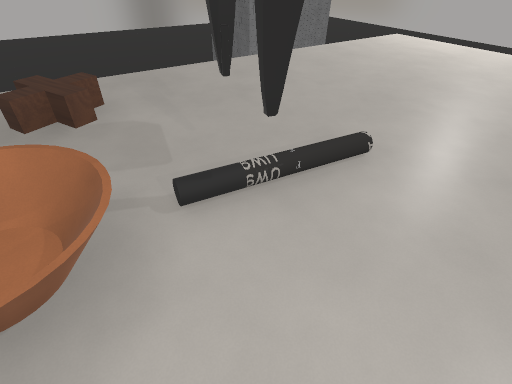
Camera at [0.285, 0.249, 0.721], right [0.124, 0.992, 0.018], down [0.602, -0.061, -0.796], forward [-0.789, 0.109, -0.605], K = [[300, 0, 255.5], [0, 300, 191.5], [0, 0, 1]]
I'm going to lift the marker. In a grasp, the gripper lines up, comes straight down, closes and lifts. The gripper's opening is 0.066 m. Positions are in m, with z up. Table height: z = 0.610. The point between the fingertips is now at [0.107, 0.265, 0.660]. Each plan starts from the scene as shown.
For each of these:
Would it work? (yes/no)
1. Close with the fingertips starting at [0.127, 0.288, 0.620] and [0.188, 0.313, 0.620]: no
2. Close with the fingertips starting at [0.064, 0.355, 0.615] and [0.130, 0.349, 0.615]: no
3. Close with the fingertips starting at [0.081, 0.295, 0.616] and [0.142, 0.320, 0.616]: yes
